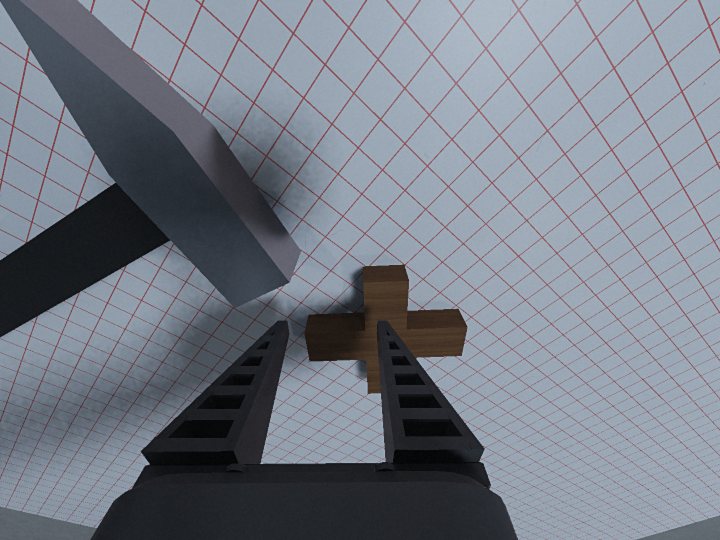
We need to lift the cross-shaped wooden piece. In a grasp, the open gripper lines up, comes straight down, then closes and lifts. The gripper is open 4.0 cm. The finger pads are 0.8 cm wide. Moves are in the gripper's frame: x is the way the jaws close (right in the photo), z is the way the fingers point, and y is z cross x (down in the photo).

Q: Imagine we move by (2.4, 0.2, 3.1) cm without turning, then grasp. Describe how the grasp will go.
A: It's held firmly, and lifts cleanly.

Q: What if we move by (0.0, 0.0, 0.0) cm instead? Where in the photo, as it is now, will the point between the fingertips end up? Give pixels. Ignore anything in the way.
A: (333, 327)

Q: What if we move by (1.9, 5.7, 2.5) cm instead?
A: (368, 367)

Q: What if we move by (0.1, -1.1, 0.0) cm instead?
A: (334, 308)

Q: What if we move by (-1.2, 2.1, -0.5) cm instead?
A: (307, 367)

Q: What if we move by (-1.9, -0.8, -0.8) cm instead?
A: (284, 326)

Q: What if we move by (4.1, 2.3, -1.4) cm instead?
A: (424, 387)
